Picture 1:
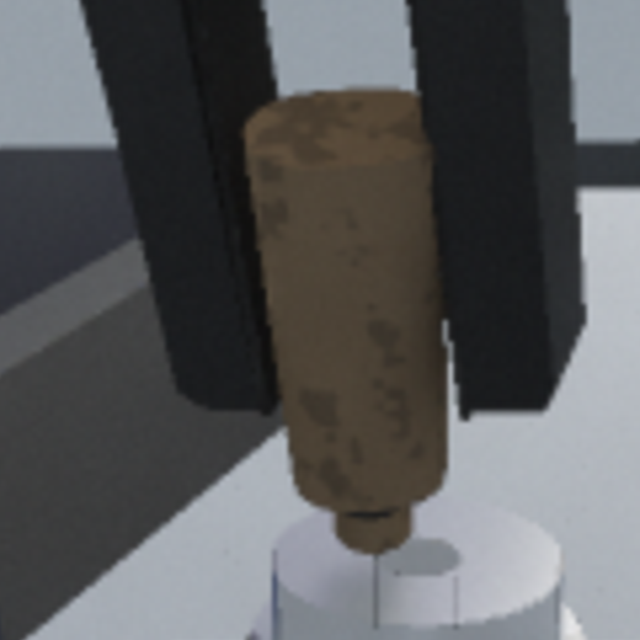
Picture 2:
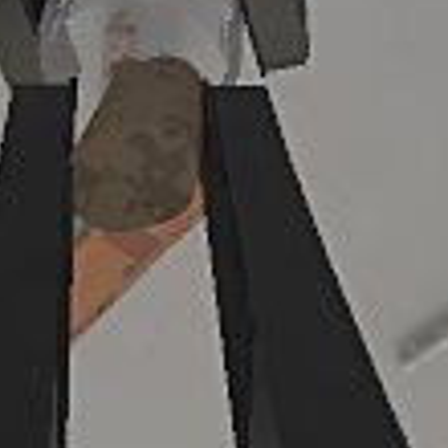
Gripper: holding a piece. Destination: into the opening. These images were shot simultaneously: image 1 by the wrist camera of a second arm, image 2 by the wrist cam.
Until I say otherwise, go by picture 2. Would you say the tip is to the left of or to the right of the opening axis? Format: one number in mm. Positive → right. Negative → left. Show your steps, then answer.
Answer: Tip at (160, 82), opening at (135, 78)
Gap along the axis ≈ 2.0 mm
Pushed straight in, it lands at (161, 72)
Its miss has a component of 25.3 px right
Scale that way ≈ 9.42 px/mm
Offset = 25.3 / 9.42 = 2.7 mm
Answer: 2.7
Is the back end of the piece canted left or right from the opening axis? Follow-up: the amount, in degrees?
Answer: 3 degrees left
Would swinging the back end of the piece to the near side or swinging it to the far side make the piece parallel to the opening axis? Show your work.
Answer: If it were straight, the piece would be seen about 32° from end-on
It's seen about 16° from end-on
Its back end leans 32 - 16 = 16° to the near side, so its tip points to the far side
Answer: Far side
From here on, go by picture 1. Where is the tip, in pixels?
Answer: (373, 529)
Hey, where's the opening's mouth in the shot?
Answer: (417, 556)
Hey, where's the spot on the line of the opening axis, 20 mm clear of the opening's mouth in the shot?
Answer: (421, 271)
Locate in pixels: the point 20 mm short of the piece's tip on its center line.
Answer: (355, 280)
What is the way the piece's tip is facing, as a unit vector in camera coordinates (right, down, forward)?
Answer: [0.06, 0.80, 0.60]
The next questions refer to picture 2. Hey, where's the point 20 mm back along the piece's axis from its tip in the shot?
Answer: (142, 140)
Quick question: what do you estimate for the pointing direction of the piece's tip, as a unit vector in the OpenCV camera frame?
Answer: [0.10, -0.13, 0.99]
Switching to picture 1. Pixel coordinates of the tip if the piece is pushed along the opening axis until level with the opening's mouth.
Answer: (373, 556)
